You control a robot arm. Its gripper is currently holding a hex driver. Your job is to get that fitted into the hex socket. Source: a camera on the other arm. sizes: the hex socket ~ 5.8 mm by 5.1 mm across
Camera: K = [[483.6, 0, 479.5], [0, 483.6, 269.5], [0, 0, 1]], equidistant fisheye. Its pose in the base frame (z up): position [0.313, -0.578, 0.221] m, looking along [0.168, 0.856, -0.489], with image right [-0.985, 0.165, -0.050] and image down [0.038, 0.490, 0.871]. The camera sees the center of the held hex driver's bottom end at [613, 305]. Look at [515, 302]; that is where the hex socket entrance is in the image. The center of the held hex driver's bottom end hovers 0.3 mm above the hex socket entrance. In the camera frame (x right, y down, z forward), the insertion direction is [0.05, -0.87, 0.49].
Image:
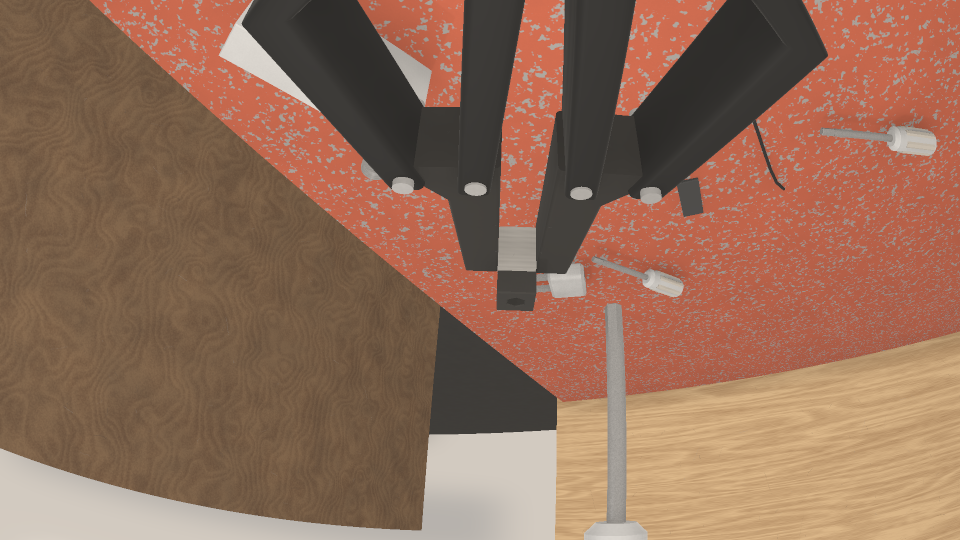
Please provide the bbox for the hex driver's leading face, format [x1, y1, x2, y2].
[604, 302, 621, 308]
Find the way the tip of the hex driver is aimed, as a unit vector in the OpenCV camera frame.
[0.05, -0.91, 0.42]
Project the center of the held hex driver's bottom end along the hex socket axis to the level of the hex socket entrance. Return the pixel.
[612, 304]
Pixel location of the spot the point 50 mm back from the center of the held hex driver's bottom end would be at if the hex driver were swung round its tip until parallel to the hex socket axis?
[621, 472]
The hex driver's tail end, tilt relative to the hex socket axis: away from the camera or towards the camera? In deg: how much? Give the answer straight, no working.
Away, 5°
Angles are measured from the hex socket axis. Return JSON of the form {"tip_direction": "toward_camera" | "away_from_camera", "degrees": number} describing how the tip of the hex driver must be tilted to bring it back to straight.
{"tip_direction": "away_from_camera", "degrees": 5}
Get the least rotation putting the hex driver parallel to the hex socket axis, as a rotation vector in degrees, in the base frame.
[5, -1, 0]
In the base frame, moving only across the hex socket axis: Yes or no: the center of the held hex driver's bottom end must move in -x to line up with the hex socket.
No
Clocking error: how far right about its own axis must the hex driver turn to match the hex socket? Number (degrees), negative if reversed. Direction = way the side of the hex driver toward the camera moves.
-5
